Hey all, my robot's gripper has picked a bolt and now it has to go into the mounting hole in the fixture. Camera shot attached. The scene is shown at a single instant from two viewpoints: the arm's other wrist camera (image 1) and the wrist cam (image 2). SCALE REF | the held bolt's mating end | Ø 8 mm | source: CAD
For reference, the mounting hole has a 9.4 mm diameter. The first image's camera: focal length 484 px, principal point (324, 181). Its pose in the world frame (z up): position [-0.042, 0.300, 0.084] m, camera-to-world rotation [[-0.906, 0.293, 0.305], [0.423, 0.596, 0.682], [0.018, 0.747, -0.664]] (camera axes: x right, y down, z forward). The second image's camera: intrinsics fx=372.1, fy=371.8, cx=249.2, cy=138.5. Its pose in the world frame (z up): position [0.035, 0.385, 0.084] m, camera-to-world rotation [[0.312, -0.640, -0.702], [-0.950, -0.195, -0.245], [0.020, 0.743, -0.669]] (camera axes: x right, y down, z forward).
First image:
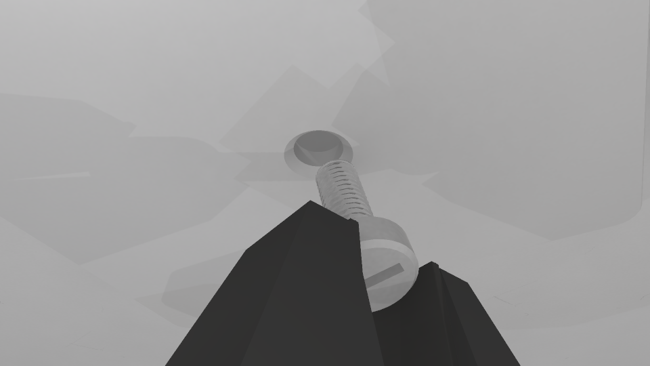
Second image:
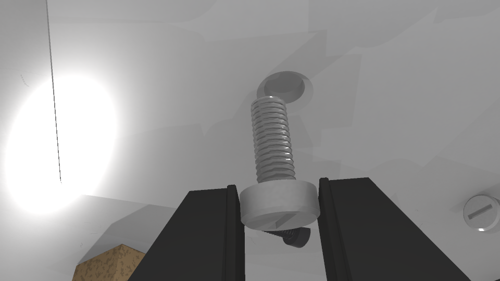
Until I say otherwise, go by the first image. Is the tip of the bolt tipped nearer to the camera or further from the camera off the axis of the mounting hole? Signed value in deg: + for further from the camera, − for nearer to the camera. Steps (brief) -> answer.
Tip at (336, 175)
20 mm back along its center line: (359, 250)
If it were straight, that would be at (340, 268)
The difference has a component of 14.1 px nearer to the camera
At about 3.46 px/mm, that's 14.1 / 3.46 = 4.1 mm
Its back end leans asin(4.1 / 20) = 12° that way, so its tip points further from the camera
Final answer: 12

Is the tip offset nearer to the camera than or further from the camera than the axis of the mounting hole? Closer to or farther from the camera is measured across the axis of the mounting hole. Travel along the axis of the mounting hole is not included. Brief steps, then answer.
The first image: tip at (336, 175), mounting hole at (318, 155)
The second image: tip at (267, 104), mounting hole at (285, 93)
Let g be the gap along the axis, d the offset away from the first image's camera, and s the offset to the right in the first image
s ≈ 3.2 mm
In the first image it looks 3.8 mm out along the axis: 0.71 g + 0.7 d - 0.02 s = 3.8
In the second image it looks 1.9 mm out along the axis: 0.66 g - 0.58 d + 0.47 s = 1.9
Solving: g = 2.9 mm, d = 2.6 mm
Final answer: Further

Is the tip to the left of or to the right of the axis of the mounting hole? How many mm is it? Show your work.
Tip at (336, 175), mounting hole at (318, 155)
Gap along the axis ≈ 2.9 mm
Pushed straight in, it lands at (335, 164)
Its miss has a component of 16.7 px to the right
Scale that way ≈ 5.29 px/mm
Offset = 16.7 / 5.29 = 3.2 mm
Final answer: Right, 3.2 mm
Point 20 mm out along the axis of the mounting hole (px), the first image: (319, 245)
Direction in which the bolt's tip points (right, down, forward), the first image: [-0.16, -0.58, 0.80]
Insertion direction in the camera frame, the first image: [-0.02, -0.75, 0.66]
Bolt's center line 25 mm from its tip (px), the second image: (280, 214)
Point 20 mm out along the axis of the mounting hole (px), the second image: (293, 163)
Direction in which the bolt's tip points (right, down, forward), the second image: [-0.07, -0.88, 0.46]
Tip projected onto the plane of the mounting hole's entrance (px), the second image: (267, 96)

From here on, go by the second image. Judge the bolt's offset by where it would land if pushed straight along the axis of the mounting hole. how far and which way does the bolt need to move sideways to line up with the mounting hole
4.1 mm right

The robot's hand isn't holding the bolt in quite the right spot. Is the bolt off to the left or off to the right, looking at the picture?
It's off to the left.
